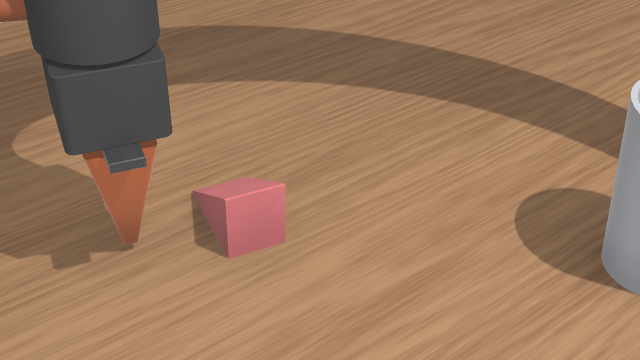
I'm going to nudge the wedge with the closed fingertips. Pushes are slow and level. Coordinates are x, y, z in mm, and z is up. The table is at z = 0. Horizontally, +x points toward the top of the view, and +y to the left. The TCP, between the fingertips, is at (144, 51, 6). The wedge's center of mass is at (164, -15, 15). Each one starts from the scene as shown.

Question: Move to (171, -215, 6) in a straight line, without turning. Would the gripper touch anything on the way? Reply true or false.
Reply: true

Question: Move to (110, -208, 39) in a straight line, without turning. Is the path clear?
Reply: No.

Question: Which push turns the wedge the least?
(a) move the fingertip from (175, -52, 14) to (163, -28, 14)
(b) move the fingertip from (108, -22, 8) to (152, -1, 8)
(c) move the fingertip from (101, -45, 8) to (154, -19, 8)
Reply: (c)

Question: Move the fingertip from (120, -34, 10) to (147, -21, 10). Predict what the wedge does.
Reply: It slides along with almost no turn.

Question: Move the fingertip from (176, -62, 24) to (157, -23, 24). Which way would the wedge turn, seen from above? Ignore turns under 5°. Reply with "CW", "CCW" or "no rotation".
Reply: CW

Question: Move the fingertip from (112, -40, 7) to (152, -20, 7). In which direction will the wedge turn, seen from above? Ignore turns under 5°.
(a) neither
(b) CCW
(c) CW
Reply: a

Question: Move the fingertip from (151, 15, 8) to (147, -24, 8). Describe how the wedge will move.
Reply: It slides, and turns counterclockwise by about 30° (seen from above).

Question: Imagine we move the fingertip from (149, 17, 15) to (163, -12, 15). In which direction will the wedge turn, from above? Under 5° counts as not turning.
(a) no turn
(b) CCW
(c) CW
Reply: a

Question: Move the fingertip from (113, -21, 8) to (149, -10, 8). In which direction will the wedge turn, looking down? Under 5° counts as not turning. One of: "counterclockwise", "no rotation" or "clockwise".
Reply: clockwise

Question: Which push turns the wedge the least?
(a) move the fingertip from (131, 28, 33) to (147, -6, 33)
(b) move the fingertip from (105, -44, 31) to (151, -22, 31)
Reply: (b)

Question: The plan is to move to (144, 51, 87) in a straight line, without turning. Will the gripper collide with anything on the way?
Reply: No.
